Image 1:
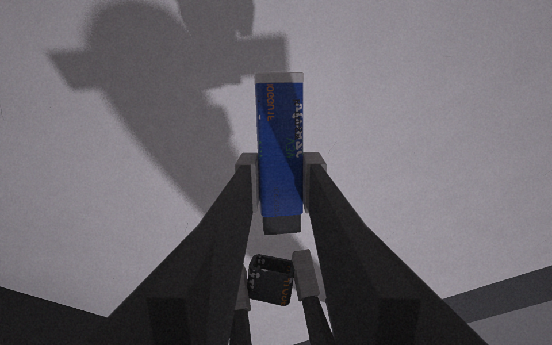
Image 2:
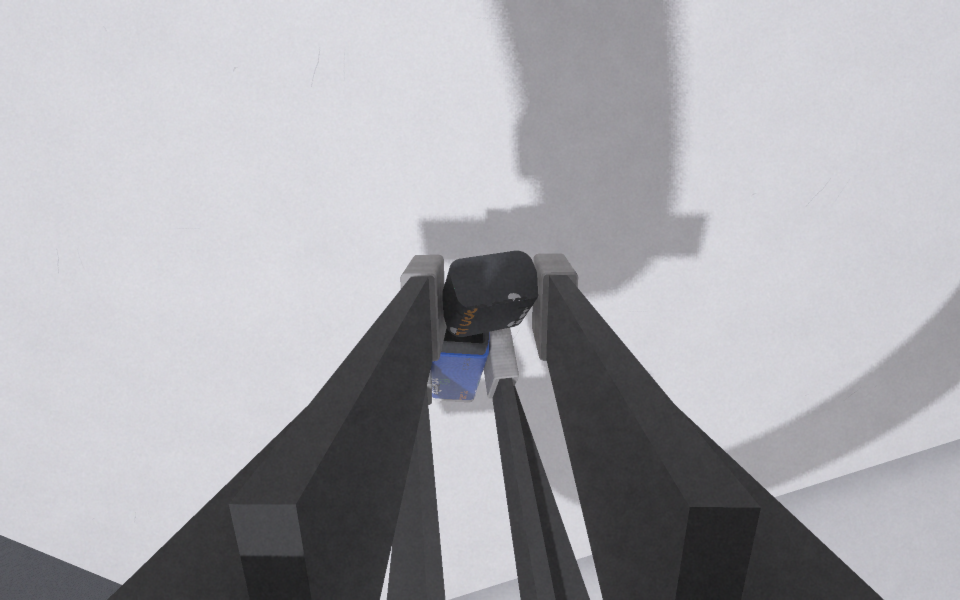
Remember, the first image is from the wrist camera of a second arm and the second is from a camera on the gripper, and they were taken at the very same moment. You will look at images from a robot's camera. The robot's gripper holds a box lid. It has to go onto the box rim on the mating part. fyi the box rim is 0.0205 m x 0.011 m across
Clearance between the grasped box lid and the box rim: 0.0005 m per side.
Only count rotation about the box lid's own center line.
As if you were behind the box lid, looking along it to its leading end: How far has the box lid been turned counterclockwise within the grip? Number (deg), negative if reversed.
17
